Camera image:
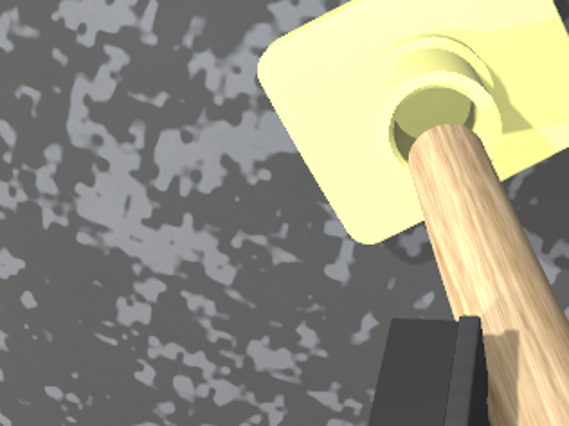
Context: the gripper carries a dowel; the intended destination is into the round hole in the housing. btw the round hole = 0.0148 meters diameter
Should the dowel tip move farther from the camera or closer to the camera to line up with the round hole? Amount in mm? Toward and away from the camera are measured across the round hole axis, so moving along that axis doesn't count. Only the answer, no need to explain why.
1.8 mm closer
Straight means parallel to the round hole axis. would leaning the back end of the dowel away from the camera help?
no
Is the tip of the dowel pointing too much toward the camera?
Yes
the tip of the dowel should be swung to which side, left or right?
right
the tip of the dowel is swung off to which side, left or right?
left
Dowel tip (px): [446, 158]
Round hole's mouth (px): [439, 133]
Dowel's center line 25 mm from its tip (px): [485, 259]
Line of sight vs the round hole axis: 18 deg
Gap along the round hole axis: 7.5 mm
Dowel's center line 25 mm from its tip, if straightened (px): [466, 225]
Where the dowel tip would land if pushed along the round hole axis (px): [442, 143]
